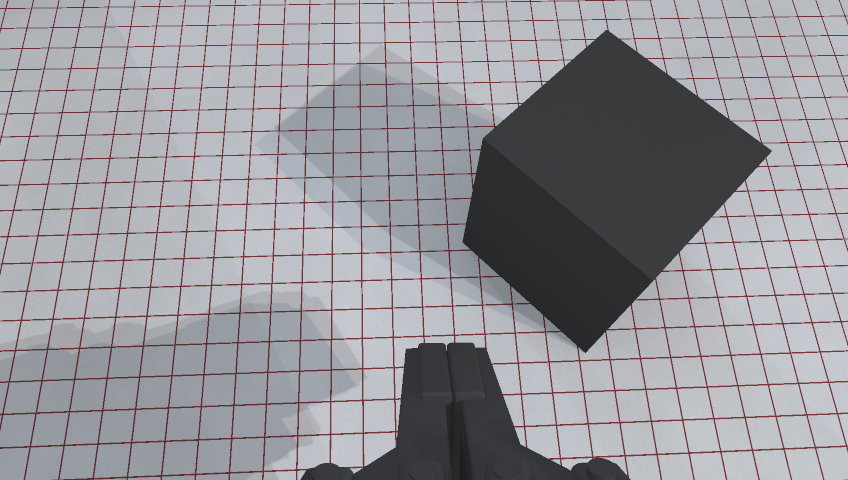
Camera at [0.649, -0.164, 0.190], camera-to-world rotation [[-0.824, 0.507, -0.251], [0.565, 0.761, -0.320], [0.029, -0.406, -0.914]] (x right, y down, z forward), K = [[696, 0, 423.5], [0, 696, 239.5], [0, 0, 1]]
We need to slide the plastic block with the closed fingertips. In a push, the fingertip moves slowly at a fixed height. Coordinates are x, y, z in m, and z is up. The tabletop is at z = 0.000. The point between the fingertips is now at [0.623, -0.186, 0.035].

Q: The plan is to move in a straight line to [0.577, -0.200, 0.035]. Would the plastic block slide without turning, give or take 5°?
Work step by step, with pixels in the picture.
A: The push goes from [445, 387] to [566, 235].
In the picture, it goes mostly up.
The center of mass is at [595, 203]. Projected to the push's height, it's at [601, 191].
The push's line passes through the center of mass.
Pushing up, through the center of mass, slides it with almost no turn.
Answer: Yes.
